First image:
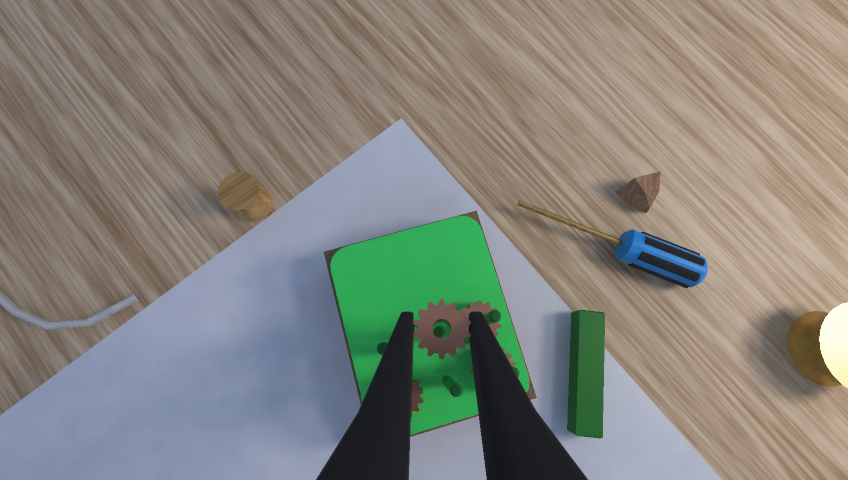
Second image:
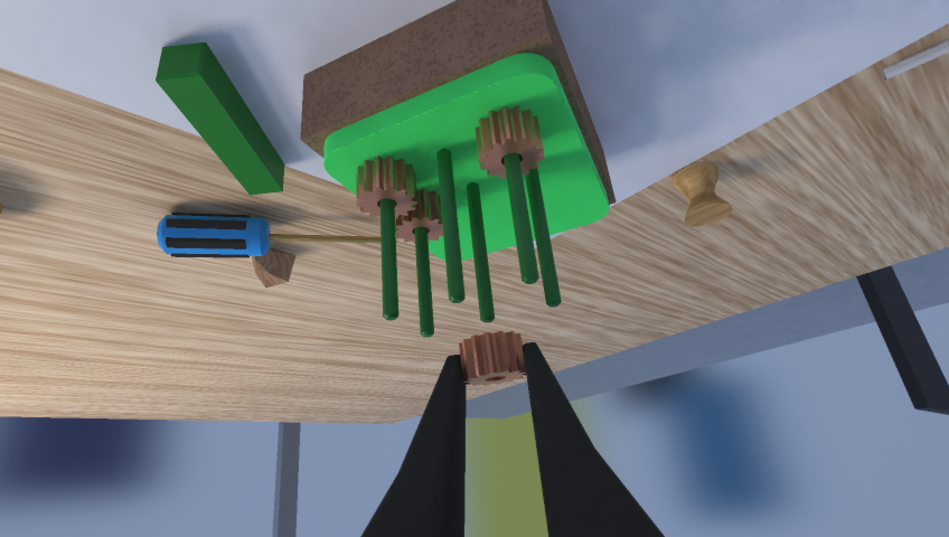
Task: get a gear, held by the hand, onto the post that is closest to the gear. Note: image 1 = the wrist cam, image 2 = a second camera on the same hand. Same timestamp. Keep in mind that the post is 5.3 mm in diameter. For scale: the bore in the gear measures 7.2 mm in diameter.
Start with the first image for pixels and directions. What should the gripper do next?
It's lined up and straight, so guide it straight on.
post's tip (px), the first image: (439,332)
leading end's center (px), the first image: (440,330)
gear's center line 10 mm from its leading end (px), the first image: (441,329)
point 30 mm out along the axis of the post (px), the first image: (444,329)
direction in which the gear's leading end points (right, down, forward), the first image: [0.00, 0.25, 0.97]
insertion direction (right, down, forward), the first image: [-0.02, 0.22, 0.98]
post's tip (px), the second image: (487,321)
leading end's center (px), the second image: (490,340)
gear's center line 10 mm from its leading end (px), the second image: (494,368)
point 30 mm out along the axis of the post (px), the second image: (497,407)
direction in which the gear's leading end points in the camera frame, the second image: [-0.13, -0.92, 0.38]
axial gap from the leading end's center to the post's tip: 7 mm
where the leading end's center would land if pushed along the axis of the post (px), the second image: (488,321)
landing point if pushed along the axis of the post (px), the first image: (439,331)
